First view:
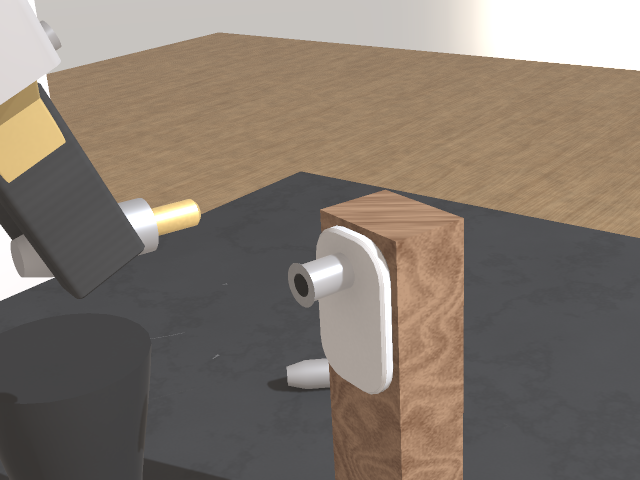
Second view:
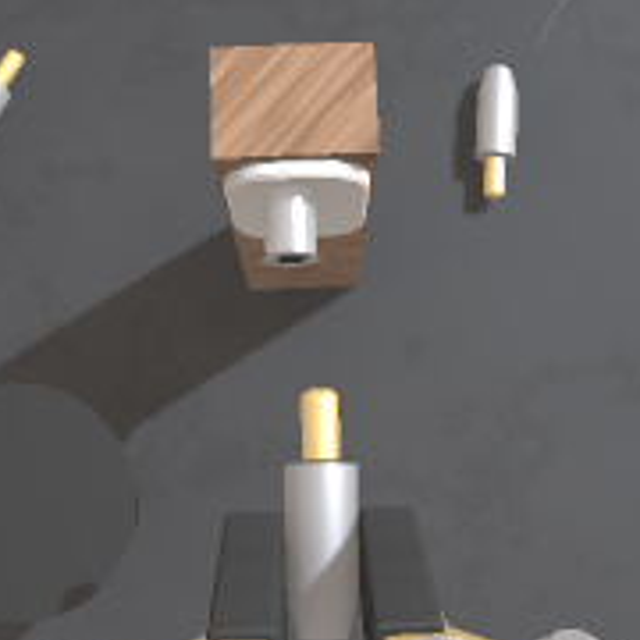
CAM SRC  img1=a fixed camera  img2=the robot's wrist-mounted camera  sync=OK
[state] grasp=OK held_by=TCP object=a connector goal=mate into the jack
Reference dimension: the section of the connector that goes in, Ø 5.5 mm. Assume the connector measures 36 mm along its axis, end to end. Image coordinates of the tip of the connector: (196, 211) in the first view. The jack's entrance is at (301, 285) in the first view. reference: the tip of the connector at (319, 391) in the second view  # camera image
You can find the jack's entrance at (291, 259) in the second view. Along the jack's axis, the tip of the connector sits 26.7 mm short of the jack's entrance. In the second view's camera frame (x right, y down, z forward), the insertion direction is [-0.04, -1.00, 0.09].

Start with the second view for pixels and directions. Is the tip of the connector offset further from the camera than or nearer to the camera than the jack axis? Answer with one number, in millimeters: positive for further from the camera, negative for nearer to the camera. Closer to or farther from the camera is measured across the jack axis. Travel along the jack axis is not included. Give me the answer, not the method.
-26
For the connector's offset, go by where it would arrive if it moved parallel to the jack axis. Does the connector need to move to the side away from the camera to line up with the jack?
Yes
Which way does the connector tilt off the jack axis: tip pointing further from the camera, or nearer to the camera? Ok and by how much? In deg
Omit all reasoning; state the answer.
0°
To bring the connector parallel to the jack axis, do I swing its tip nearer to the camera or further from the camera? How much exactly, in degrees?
0°
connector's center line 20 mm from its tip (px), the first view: (102, 236)
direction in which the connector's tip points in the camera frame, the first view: [0.82, -0.25, 0.52]
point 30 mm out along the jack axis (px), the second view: (297, 430)
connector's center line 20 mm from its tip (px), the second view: (321, 526)
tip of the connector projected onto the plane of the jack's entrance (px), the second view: (312, 216)
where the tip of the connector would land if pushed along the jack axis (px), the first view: (304, 180)
